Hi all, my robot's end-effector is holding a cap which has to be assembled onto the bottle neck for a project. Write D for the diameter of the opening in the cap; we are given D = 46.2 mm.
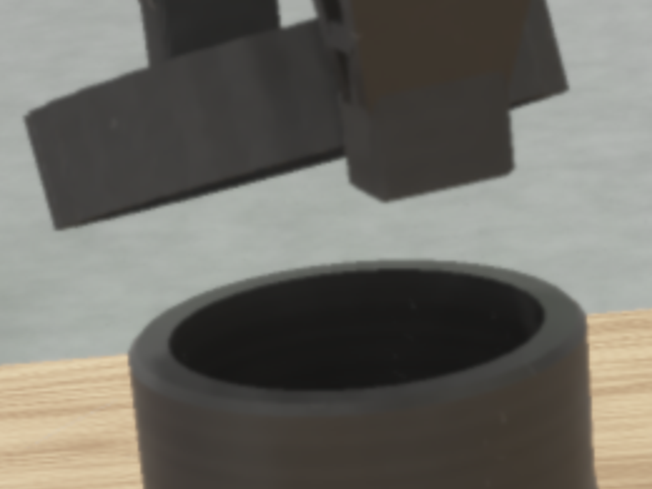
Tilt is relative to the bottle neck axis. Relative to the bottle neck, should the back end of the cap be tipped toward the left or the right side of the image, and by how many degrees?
Toward the right side, 10 degrees

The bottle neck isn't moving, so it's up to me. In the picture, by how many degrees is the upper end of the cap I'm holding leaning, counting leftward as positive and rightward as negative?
10°

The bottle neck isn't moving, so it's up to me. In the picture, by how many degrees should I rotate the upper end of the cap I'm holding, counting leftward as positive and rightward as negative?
-10°

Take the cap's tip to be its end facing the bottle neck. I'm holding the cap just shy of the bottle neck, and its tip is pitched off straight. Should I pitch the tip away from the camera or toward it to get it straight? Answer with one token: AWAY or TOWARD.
AWAY

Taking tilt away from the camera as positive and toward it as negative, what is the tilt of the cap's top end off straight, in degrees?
+16°

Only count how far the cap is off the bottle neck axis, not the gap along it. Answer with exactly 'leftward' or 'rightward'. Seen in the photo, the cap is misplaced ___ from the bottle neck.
leftward
